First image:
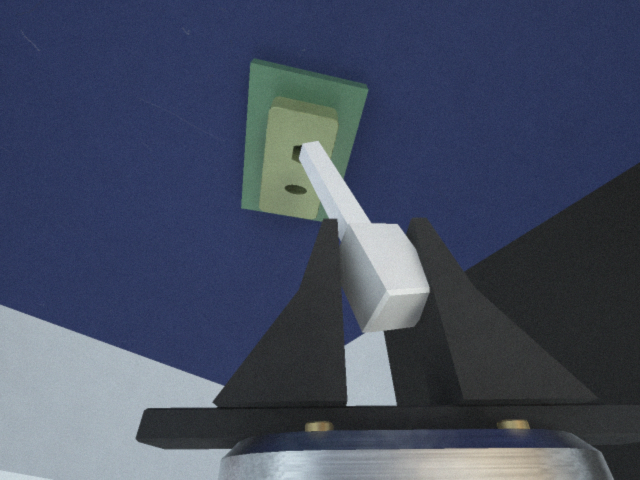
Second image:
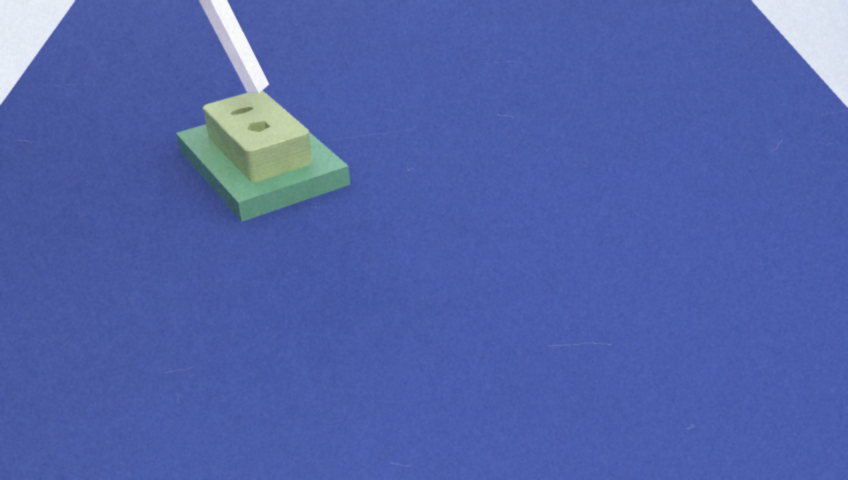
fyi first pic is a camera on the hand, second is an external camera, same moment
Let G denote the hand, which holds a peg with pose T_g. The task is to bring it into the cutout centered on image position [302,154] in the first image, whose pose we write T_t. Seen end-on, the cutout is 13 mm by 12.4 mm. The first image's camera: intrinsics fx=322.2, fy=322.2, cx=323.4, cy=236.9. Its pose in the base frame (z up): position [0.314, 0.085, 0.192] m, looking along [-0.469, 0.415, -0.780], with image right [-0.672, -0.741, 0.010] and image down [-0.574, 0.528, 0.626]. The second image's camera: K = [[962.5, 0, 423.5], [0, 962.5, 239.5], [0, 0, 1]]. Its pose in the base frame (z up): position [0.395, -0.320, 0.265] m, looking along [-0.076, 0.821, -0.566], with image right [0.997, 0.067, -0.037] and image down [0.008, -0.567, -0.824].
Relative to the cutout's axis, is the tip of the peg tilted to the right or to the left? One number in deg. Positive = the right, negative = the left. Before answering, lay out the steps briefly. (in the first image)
Tip at x=310, y=151
50 mm back along its center line: x=348, y=217
If it were straight, that would be at x=307, y=212
The difference has a component of 42.3 px to the right
At about 2.84 px/mm, that's 42.3 / 2.84 = 14.9 mm
Its rear end leans asin(14.9 / 50) = 17° that way, so its tip points to the left
Answer: -17
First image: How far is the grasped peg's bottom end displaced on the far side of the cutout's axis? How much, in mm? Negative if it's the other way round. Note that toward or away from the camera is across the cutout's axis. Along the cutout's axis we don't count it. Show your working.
The first image: tip at x=310, y=151, cutout at x=302, y=154
The second image: tip at x=258, y=87, cutout at x=258, y=126
Let g be the gap along the axis, d the offset away from the first image's camera, and s the offset to the right in the first image
s ≈ 4.2 mm
In the first image it looks -1.8 mm out along the axis: 0.42 g + 0.91 d - 0.02 s = -1.8
In the second image it looks 19.8 mm out along the axis: 0.89 g + 0.41 d - 0.2 s = 19.8
Solving: g = 30.6 mm, d = -16.0 mm
Answer: -16.0
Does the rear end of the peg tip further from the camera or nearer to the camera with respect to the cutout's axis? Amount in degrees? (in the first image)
3° further
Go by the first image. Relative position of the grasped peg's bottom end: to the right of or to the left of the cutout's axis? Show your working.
Tip at x=310, y=151, cutout at x=302, y=154
Gap along the axis ≈ 30.3 mm
Pushed straight in, it lands at x=311, y=128
Its miss has a component of 7.5 px to the right
Scale that way ≈ 1.81 px/mm
Offset = 7.5 / 1.81 = 4.1 mm
Answer: Right
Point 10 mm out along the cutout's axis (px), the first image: x=301, y=162
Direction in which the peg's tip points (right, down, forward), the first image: [-0.30, -0.66, 0.69]
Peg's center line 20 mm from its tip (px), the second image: x=242, y=56
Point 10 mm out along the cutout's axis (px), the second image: x=255, y=110
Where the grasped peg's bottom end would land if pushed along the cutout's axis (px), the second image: x=266, y=139
